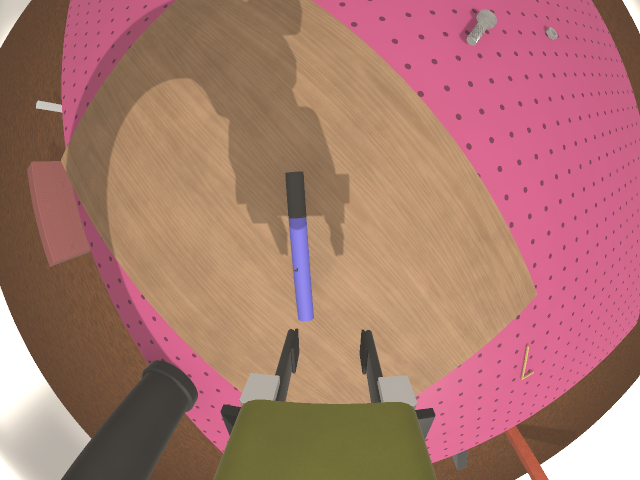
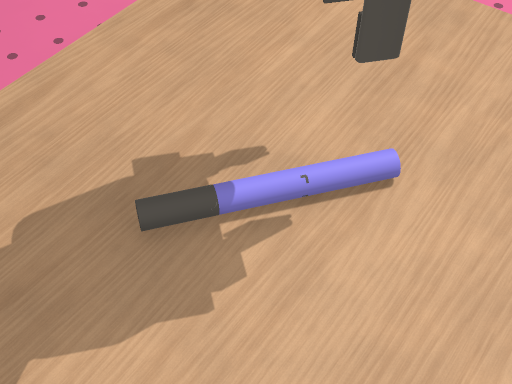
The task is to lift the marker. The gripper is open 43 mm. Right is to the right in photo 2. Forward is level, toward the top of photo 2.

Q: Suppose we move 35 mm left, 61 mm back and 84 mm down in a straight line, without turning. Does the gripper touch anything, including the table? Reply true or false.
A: true
